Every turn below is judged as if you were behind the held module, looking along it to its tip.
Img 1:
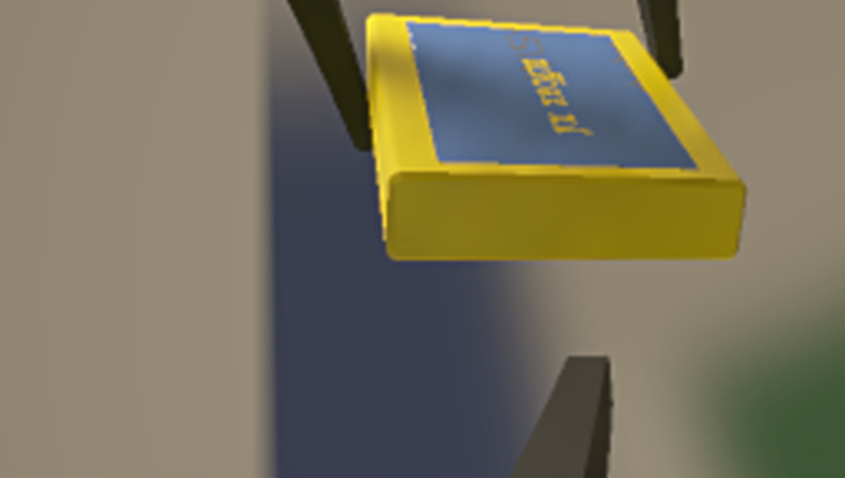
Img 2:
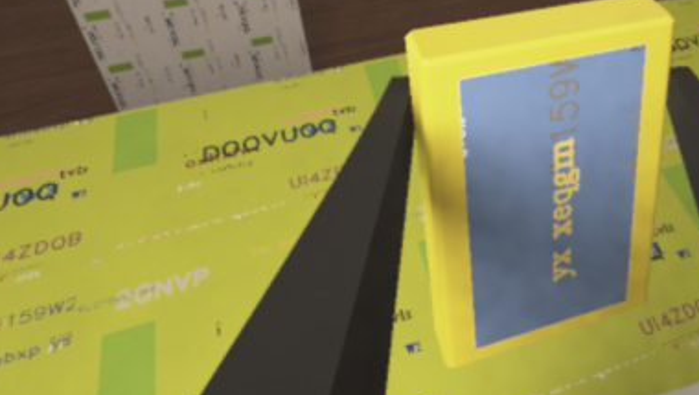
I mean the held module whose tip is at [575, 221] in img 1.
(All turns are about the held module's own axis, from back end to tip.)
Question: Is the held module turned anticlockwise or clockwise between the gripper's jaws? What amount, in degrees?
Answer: 17 deg anticlockwise
